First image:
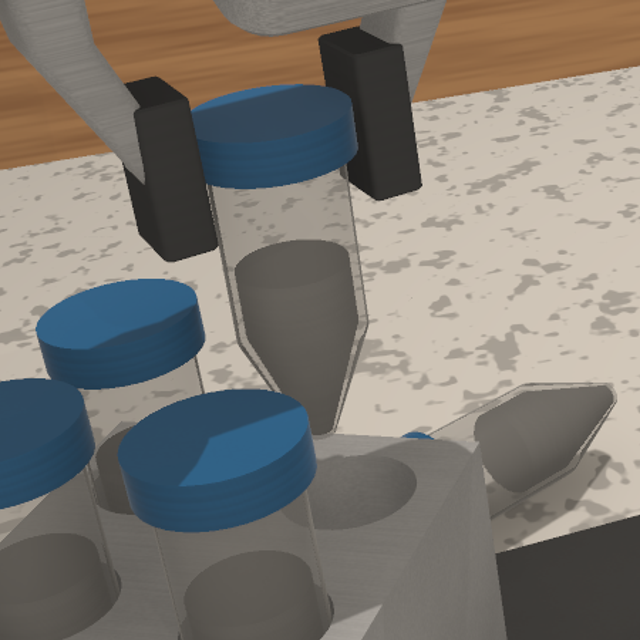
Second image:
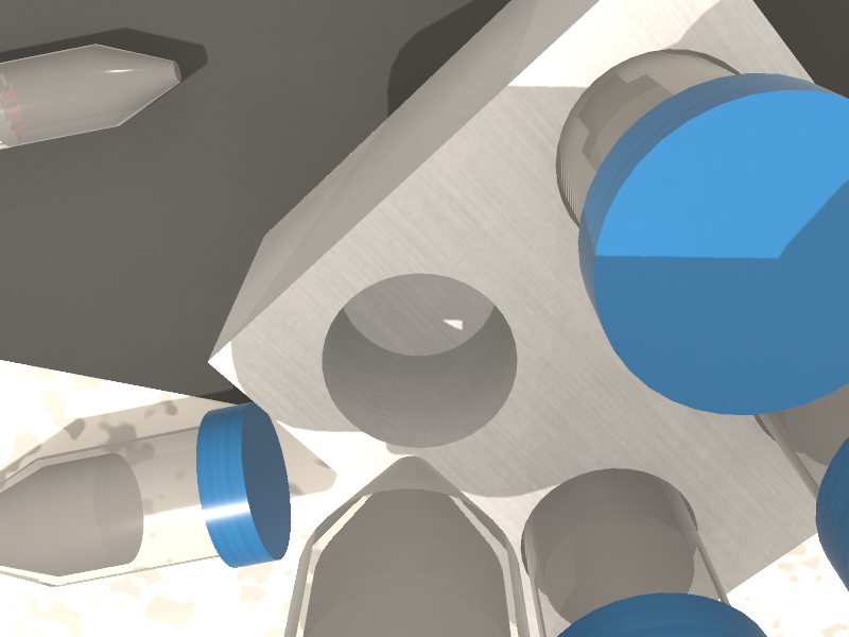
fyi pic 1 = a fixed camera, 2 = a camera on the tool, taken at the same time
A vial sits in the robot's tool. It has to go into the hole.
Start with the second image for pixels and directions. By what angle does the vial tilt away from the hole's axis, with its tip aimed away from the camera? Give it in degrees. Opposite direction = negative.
1.8
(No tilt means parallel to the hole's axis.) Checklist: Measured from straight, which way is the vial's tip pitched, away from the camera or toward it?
The tip is pitched 1.8° away from the camera.
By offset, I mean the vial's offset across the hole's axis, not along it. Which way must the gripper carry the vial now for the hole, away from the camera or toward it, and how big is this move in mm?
Toward the camera, 14 mm.
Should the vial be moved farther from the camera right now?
No
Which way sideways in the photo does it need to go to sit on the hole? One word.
right
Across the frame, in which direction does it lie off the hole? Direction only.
left
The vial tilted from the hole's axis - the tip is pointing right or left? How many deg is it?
Right, 0.6°
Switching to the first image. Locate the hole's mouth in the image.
(348, 491)
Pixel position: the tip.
(320, 431)
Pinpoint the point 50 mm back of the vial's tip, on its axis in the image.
(282, 208)
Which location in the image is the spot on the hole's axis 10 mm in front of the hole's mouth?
(340, 448)
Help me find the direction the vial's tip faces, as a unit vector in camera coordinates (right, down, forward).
[0.08, 0.88, 0.47]
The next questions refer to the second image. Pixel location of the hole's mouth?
(419, 364)
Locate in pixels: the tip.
(411, 476)
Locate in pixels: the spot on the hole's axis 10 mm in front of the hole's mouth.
(420, 398)
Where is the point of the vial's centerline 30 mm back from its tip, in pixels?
(407, 620)
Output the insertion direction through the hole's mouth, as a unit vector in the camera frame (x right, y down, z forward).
[-0.02, -0.41, 0.91]
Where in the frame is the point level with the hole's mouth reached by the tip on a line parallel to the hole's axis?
(411, 449)
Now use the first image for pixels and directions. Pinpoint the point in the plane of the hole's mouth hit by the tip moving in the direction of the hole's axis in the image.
(325, 460)
